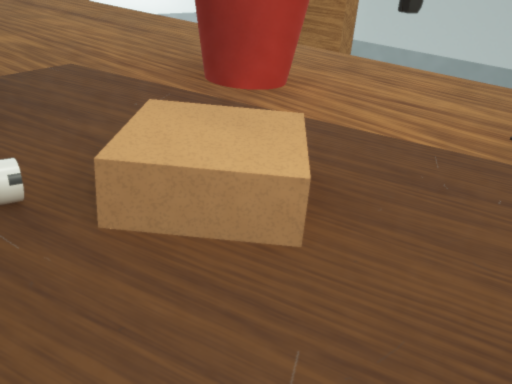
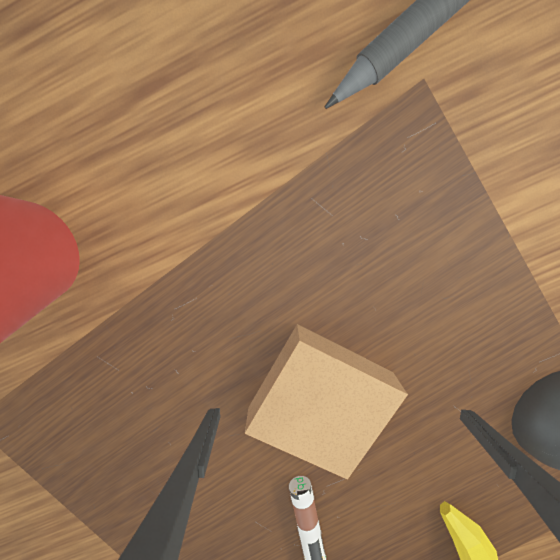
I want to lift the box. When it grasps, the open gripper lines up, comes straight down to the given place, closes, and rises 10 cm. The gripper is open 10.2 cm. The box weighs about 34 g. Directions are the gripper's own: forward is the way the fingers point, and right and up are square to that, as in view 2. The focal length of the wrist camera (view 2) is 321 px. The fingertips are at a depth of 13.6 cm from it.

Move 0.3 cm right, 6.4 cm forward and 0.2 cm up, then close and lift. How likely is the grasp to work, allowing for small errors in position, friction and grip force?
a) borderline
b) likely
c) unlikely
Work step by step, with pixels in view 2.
Open fingertips: (243, 342) and (407, 343)
Their height above the table: 1.4 cm
Way in: clear.
The fingers overlap it by 1.2 cm from their tips.
They meet a corner or a slope.
That's too steep for friction to hold.
Answer: c

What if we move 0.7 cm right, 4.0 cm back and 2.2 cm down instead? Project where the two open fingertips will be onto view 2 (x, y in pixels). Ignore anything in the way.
(221, 555) and (539, 556)

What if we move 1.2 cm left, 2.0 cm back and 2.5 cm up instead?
(172, 388) and (468, 389)
